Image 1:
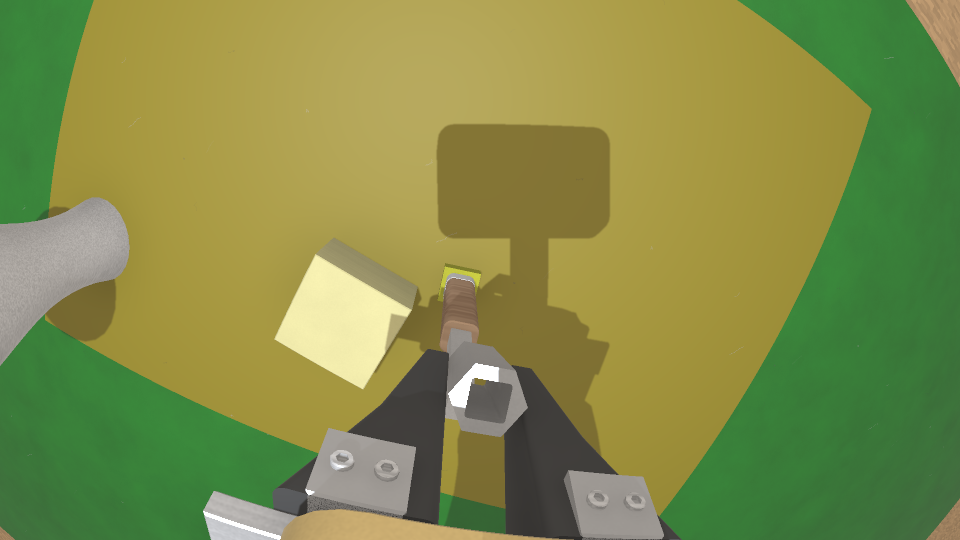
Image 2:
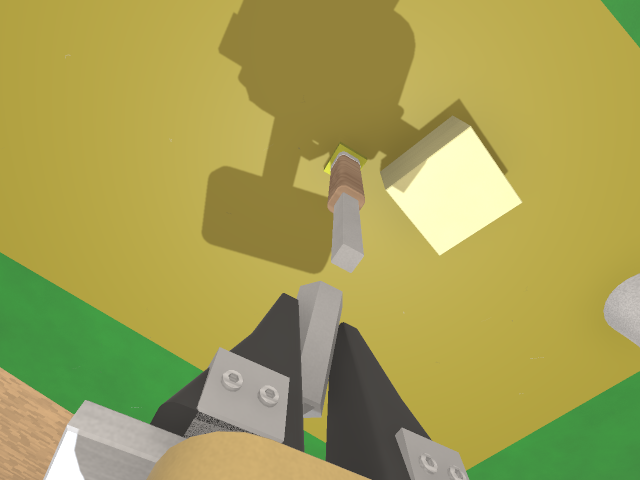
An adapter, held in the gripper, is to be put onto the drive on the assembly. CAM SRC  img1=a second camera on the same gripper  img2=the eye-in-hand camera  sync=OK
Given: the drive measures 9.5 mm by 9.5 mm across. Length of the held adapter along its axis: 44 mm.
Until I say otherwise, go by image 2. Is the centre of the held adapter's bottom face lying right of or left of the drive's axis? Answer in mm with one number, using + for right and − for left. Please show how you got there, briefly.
Leading end at [321, 295], drive at [347, 258]
Gap along the axis ≈ 2.8 mm
Pushed straight on, it lands at [322, 291]
Its miss has a component of 24.0 px left
Scale that way ≈ 2.57 px/mm
Offset = 24.0 / 2.57 = 9.3 mm
Final answer: -9.3

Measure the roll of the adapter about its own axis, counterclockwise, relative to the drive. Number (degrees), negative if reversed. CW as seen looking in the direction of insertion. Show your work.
Across its leading end, its midline runs from [301, 286] to [341, 305]
Matched to the drive, that would run from [301, 286] to [341, 305]
So it's rolled about 0°
Final answer: 0

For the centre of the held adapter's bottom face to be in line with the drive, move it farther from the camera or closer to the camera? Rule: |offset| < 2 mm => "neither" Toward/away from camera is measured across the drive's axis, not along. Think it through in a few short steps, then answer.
Image 2: leading end at [321, 295], drive at [347, 258]
Image 1: leading end at [473, 368], drive at [459, 409]
Let g be the gap along the axis, d the offset away from image 2's camera, and s the offset to the right in image 2
s ≈ -9.3 mm
In image 2 it looks 14.5 mm out along the axis: 0.49 g + 0.87 d + 0.06 s = 14.5
In image 1 it looks -13.2 mm out along the axis: 0.55 g - 0.8 d + 0.24 s = -13.2
Solving: g = 2.9 mm, d = 15.7 mm
Final answer: closer

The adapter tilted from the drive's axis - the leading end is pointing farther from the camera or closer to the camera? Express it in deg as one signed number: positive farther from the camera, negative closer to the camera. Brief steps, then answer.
Leading end at [321, 295]
30 mm back along its center line: [304, 365]
If it were straight, that would be at [317, 350]
The difference has a component of 19.7 px farther from the camera
At about 2.29 px/mm, that's 19.7 / 2.29 = 8.6 mm
Its rear end leans asin(8.6 / 30) = 17° that way, so its leading end points closer to the camera
Final answer: -17
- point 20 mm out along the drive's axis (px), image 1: [460, 444]
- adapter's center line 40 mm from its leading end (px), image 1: [486, 397]
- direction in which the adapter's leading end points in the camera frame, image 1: [-0.10, 0.03, 0.99]
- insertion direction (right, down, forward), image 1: [-0.04, -0.29, 0.96]
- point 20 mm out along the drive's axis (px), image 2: [348, 288]
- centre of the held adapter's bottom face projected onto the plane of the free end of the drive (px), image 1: [472, 364]
